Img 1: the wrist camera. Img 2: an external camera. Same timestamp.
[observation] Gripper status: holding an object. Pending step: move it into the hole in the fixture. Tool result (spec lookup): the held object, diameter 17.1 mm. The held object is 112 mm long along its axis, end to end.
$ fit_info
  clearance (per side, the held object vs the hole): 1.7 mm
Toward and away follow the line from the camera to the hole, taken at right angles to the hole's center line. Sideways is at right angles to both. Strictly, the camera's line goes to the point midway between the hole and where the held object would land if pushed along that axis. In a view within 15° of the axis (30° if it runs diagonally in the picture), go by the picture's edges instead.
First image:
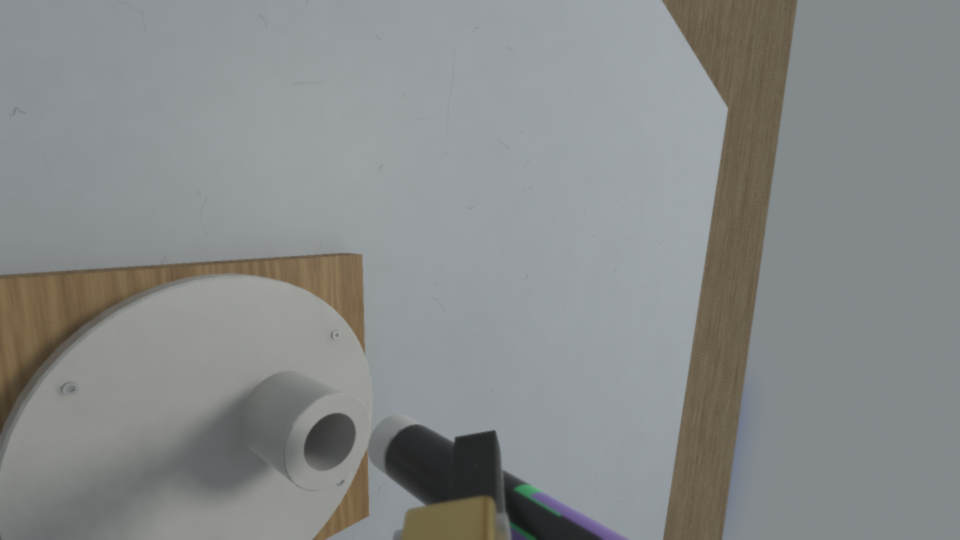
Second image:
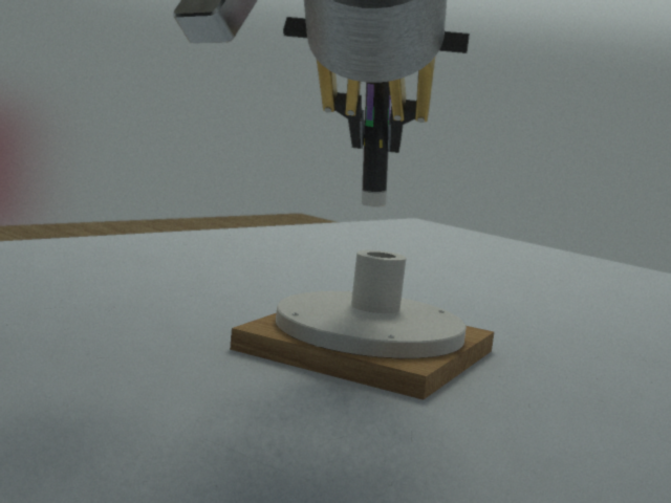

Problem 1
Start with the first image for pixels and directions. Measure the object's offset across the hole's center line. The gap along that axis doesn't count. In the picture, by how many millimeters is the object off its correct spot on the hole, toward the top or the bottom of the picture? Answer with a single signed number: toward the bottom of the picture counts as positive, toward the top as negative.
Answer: -9 mm
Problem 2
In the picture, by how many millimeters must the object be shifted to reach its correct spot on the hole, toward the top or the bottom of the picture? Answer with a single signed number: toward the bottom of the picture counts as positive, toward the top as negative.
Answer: +9 mm
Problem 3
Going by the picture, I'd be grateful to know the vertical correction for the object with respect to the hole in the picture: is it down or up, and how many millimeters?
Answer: Down, 9 mm
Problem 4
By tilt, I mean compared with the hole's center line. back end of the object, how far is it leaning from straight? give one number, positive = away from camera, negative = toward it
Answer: -6°
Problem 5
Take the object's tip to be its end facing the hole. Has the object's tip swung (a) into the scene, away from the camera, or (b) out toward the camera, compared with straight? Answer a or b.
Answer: a
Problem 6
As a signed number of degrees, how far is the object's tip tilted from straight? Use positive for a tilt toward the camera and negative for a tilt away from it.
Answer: -6°
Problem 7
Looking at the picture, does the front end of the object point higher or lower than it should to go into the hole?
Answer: higher
